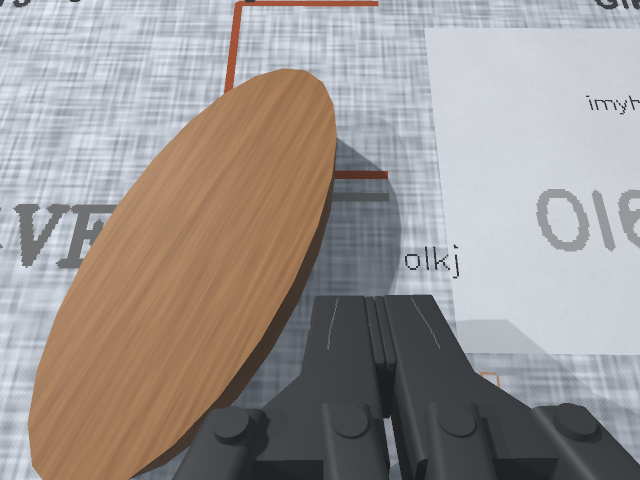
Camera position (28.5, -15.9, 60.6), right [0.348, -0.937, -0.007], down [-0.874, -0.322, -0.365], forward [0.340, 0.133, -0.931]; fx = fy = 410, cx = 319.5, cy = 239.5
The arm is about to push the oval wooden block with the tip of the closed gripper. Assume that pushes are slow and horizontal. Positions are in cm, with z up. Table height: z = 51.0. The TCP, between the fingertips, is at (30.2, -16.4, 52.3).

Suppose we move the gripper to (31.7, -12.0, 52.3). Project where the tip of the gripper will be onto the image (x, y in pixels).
(209, 192)

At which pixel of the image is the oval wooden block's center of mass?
(213, 254)

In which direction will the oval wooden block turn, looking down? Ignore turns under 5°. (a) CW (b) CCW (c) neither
b

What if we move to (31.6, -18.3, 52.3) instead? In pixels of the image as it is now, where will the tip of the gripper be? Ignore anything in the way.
(482, 291)

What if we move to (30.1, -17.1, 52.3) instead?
(404, 338)
